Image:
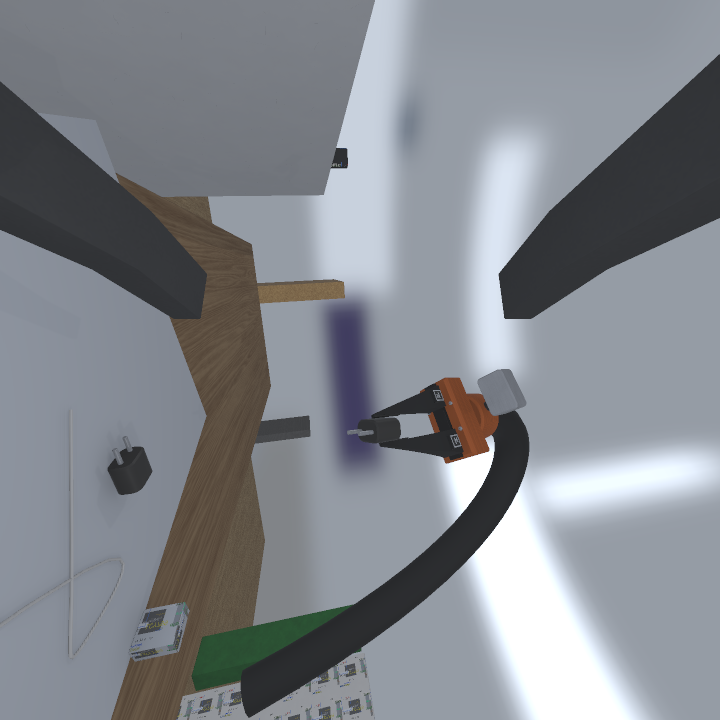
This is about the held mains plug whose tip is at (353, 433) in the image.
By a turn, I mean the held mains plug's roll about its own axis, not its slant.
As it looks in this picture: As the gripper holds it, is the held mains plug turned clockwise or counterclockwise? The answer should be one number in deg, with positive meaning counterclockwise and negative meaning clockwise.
-20
